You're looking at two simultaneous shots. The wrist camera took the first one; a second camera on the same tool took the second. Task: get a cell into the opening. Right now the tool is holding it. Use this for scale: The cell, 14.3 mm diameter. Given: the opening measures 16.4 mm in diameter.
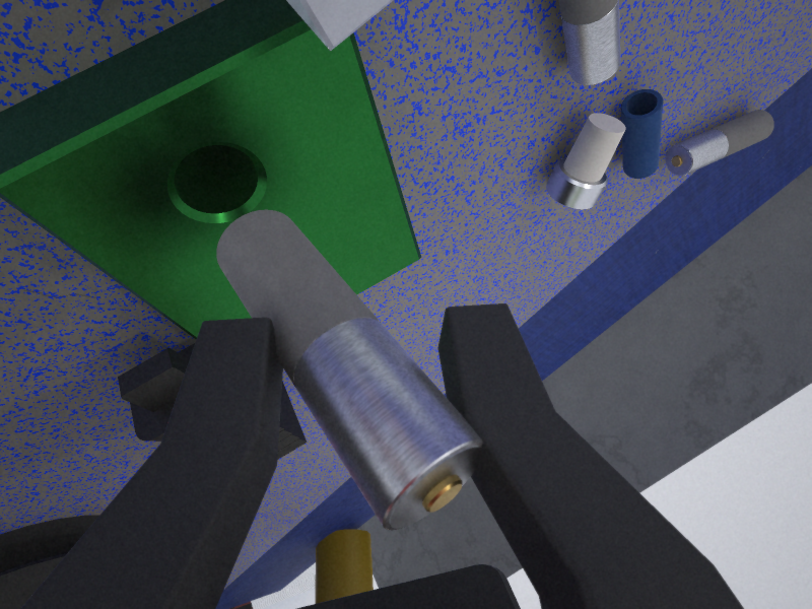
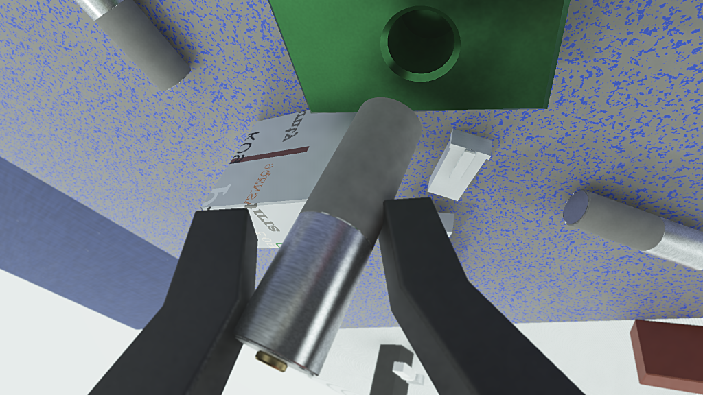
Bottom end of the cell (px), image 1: (258, 246)
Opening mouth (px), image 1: (219, 185)
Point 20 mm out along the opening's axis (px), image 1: (247, 250)
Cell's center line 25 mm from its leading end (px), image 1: (329, 341)
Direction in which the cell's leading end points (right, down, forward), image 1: [-0.57, -0.60, 0.56]
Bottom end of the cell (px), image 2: (389, 123)
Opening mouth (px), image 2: (419, 46)
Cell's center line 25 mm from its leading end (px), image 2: (342, 218)
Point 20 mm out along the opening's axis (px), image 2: (404, 96)
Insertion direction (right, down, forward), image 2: [0.27, -0.76, 0.59]
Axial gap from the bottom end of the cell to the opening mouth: 24.3 mm
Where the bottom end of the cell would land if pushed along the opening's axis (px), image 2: (409, 61)
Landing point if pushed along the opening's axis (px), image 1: (222, 165)

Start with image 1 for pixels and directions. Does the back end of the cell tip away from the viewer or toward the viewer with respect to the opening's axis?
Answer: Toward

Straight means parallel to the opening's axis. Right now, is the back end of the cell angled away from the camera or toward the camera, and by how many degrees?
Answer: Toward the camera, 5 degrees

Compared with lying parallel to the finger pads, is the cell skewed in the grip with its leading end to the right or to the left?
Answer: Left

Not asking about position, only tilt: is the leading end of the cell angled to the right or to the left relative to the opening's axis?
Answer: Left

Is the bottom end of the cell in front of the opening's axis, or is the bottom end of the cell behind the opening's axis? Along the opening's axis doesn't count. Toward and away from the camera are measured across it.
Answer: In front

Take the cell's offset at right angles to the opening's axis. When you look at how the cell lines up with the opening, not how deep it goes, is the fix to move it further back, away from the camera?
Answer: Yes
